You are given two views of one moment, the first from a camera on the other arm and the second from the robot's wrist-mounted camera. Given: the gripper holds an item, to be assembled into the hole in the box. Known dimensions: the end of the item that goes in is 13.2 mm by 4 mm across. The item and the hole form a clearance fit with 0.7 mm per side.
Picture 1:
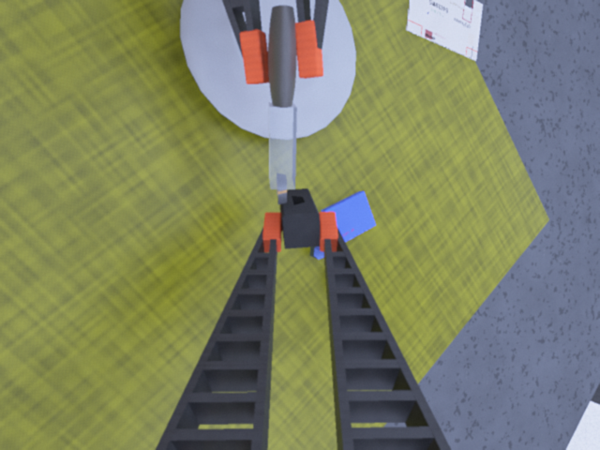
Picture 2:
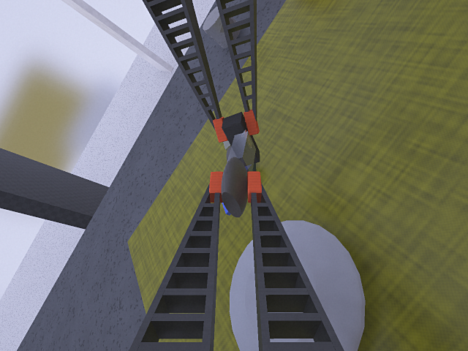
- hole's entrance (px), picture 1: (298, 199)
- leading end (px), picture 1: (281, 199)
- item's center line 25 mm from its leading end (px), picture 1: (281, 145)
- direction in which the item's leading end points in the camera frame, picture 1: [-0.03, 0.91, 0.42]
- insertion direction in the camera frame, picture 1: [0.04, 0.93, 0.37]
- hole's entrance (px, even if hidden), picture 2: (240, 146)
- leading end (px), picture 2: (246, 137)
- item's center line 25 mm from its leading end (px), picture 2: (242, 154)
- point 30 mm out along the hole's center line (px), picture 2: (239, 169)
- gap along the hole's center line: 3.3 mm
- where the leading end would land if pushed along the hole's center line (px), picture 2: (246, 134)
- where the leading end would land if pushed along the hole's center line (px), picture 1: (282, 206)
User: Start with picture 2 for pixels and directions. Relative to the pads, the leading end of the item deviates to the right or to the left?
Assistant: right
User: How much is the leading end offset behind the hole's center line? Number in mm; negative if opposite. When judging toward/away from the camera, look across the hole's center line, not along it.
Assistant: -11.2
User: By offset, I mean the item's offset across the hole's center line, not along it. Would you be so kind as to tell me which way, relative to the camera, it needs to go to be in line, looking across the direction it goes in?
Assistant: Away from the camera
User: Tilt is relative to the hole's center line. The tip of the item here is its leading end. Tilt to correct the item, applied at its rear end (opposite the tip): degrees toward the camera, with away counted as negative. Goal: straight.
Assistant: -2°
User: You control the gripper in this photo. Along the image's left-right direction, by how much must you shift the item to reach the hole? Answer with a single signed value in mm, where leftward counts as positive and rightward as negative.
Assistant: +3.9 mm
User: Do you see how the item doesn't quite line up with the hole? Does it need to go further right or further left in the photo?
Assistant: It needs to go further left.
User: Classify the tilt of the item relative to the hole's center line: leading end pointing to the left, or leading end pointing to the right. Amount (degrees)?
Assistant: right, 5°
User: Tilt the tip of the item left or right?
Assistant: Left
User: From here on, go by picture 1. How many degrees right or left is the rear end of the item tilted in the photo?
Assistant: 4° right.
